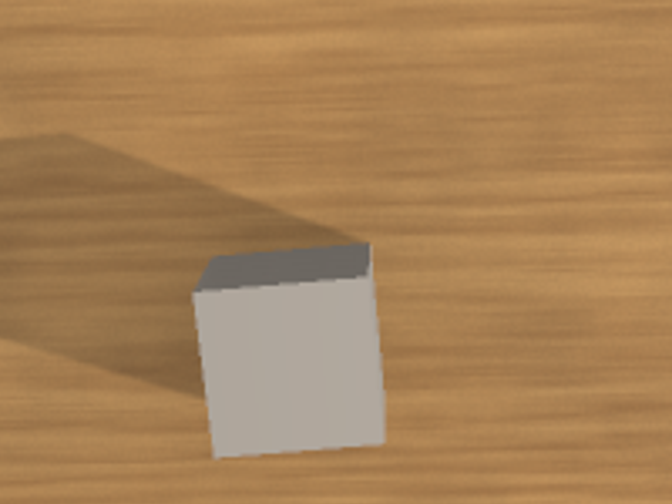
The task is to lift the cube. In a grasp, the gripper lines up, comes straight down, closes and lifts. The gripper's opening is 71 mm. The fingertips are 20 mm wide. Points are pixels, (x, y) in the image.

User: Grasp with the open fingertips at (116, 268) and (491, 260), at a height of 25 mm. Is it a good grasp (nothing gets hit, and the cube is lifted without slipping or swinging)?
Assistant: Yes.
